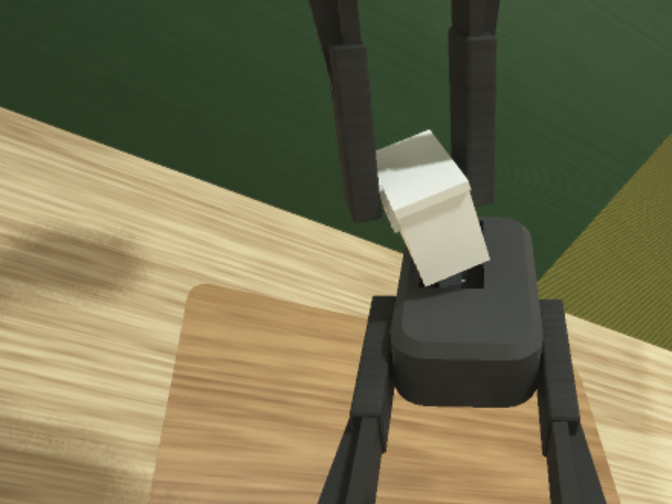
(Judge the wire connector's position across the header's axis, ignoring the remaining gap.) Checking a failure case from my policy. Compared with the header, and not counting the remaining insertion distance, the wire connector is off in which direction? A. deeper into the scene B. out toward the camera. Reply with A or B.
B

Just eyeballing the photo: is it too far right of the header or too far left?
It's too far left.

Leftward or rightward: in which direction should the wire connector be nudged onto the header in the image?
Rightward

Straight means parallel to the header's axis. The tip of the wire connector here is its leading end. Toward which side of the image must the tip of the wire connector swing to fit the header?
Left

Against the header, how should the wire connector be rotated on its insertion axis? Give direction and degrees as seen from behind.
Clockwise 19°

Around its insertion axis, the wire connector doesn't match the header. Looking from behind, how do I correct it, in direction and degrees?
Clockwise by 19°
